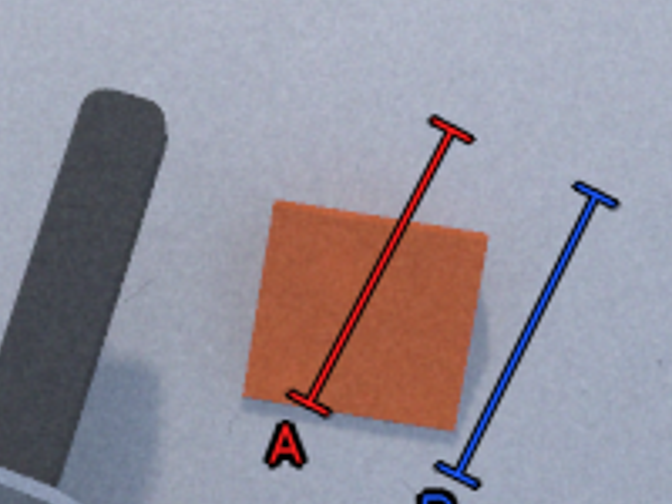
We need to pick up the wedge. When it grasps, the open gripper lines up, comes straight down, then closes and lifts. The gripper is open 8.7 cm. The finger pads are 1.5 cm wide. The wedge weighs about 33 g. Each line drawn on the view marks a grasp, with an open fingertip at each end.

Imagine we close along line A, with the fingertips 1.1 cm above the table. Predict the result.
It slips out of the fingers as they lift.
